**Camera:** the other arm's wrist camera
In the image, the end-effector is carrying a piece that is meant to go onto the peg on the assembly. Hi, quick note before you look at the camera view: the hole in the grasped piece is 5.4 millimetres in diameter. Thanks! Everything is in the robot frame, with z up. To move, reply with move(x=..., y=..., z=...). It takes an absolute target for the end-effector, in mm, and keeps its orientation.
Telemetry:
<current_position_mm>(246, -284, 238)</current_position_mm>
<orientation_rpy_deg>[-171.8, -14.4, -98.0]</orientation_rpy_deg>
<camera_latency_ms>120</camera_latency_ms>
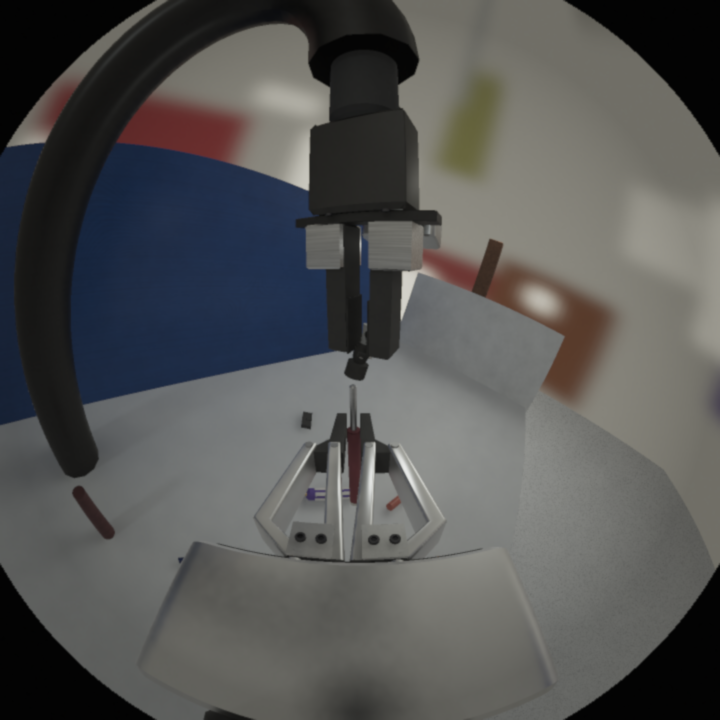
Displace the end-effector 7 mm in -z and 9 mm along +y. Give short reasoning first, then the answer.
Now at (246, -284, 238)
Move by (0, 9, -7)
x: 246 + 0 = 246
y: -284 + 9 = -275
z: 238 - 7 = 231
Final answer: move(x=246, y=-275, z=231)
